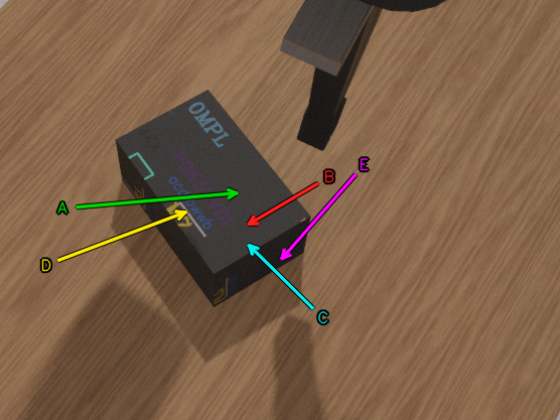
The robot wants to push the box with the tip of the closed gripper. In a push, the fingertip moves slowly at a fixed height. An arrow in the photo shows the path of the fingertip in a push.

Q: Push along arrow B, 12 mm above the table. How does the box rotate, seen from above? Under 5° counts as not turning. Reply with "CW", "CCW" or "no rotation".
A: CW

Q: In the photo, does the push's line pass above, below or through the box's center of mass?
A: Below it

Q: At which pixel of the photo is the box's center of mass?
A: [210, 197]

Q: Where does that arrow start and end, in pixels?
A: From [317, 183] to [248, 224]
